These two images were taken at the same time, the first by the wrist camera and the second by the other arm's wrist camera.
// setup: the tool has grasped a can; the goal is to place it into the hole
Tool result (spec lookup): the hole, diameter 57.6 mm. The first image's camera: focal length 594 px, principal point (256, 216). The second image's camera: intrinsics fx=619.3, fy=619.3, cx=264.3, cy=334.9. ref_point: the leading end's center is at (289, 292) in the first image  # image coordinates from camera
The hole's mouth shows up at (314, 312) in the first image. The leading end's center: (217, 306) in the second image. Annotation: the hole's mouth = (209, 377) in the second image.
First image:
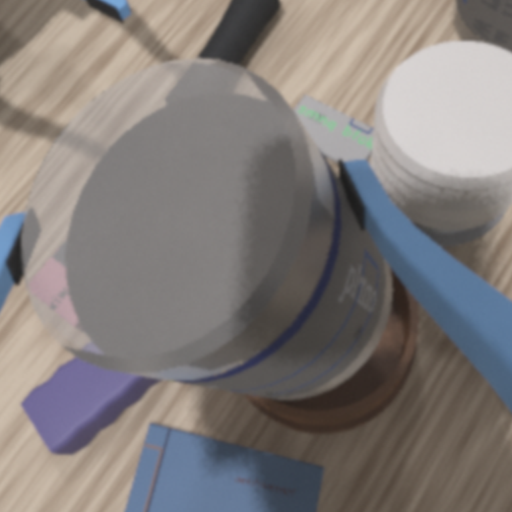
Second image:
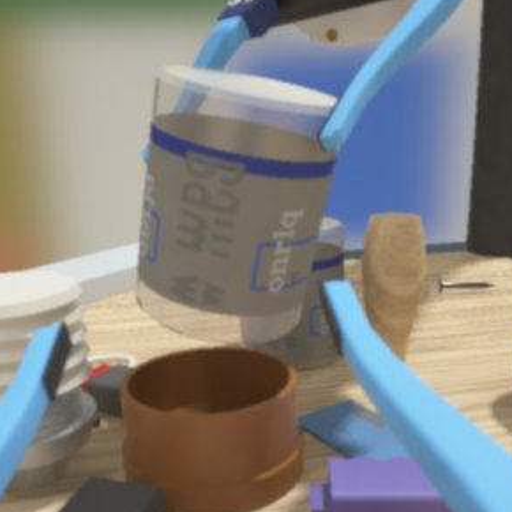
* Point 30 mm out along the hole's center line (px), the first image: (309, 284)
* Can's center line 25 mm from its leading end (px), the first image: (253, 268)
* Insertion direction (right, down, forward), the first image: [0.14, 0.39, 0.91]
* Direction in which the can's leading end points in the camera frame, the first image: [0.38, 0.33, 0.87]
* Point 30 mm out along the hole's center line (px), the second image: (203, 296)
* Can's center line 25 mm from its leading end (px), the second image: (229, 236)
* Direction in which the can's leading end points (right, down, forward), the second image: [-0.18, 0.87, 0.46]
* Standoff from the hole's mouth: 27.1 mm
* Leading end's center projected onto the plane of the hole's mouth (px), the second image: (222, 380)
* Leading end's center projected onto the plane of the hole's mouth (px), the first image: (296, 316)
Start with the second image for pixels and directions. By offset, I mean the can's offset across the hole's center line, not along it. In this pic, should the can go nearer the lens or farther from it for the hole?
Farther
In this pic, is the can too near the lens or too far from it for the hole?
Too near
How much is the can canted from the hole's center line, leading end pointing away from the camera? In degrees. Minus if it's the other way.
9
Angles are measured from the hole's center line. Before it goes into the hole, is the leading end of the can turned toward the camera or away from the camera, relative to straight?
away
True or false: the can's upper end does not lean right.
false
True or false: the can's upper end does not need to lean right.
true
